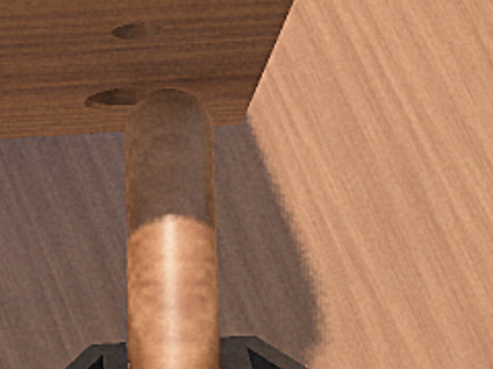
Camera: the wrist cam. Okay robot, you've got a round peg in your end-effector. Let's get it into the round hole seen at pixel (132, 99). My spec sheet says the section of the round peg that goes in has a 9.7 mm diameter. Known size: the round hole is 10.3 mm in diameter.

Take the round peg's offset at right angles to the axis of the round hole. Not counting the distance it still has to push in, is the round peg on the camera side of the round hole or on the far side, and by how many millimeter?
On the camera side, 10 mm.
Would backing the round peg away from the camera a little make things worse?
No
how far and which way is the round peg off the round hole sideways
4 mm right
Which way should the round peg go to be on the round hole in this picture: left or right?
left
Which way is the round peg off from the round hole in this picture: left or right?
right
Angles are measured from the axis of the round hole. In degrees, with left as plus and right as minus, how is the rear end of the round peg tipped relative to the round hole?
+3°
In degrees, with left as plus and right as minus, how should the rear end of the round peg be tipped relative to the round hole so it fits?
-3°
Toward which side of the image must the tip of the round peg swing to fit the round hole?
Left
